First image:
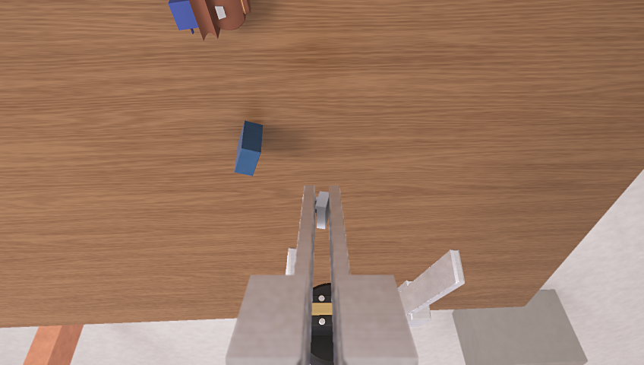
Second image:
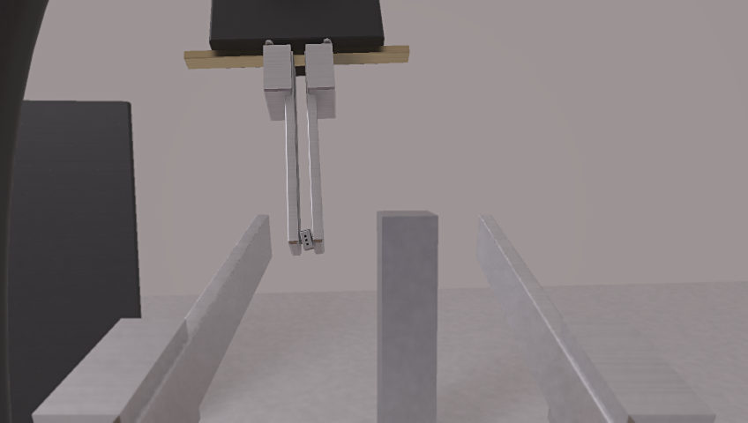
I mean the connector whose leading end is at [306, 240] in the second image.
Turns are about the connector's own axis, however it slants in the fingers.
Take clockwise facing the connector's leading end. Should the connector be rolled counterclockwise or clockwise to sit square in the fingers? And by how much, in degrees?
11.0 degrees clockwise
